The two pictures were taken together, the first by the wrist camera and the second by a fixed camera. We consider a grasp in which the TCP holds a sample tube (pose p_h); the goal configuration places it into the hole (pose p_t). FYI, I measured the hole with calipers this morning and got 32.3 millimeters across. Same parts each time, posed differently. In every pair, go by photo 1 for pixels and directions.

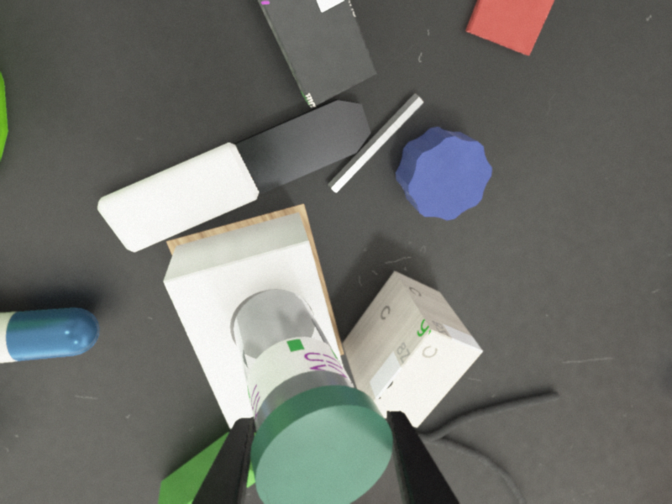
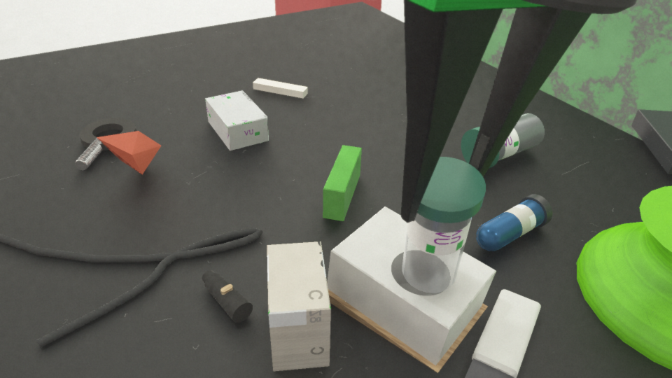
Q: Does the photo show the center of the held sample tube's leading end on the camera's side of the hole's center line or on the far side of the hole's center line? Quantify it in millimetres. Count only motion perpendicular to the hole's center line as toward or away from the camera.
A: 5 mm to the camera's side
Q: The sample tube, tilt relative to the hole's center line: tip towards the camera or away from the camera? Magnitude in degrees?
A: 1° away
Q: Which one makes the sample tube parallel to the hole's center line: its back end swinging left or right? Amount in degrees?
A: 8° left
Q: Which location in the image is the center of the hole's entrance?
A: (273, 326)
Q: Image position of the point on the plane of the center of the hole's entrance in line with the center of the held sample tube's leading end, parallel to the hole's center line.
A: (272, 315)

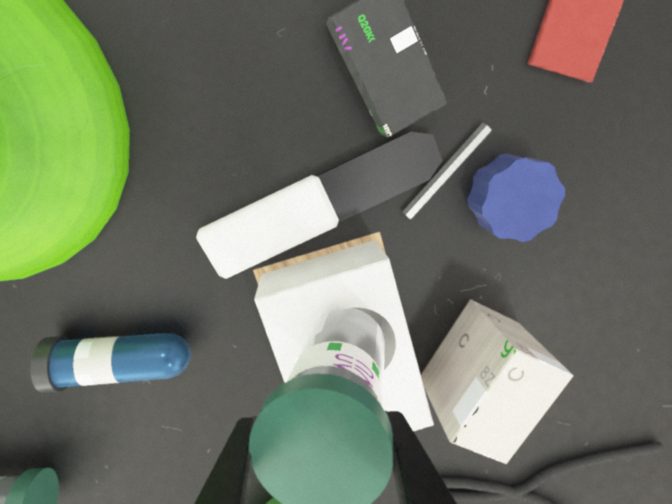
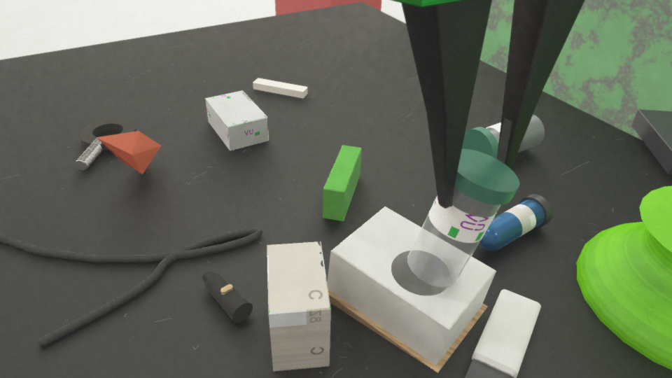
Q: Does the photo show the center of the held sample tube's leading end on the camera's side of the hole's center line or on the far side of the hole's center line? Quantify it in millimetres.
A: 4 mm to the camera's side
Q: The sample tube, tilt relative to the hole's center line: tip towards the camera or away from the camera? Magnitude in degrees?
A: 5° away
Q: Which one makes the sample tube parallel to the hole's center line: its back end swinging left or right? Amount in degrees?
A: 11° right
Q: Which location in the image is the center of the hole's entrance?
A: (355, 346)
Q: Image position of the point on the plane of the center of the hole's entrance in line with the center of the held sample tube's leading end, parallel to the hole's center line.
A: (345, 337)

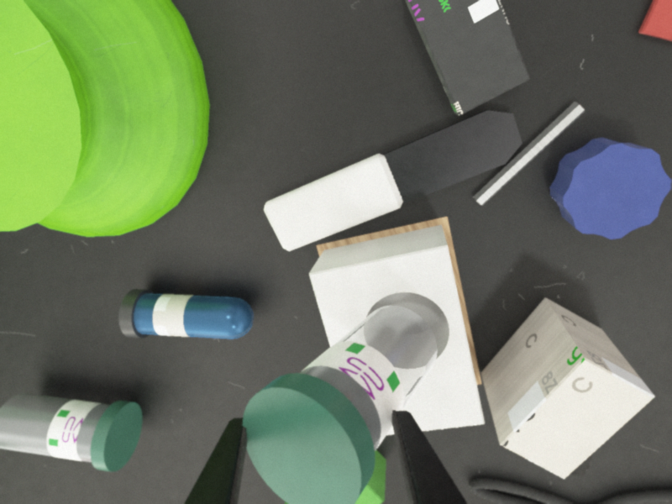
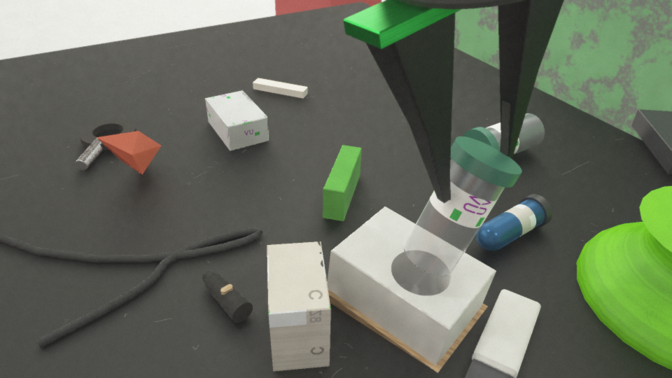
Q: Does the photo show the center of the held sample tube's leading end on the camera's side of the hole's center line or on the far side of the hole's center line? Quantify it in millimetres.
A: 0 mm
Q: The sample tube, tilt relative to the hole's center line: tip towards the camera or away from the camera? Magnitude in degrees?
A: 1° away
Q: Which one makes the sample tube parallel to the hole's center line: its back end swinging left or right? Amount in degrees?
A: 21° right
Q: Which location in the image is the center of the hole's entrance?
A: (405, 331)
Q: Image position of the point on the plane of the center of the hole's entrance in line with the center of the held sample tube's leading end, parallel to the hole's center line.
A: (400, 330)
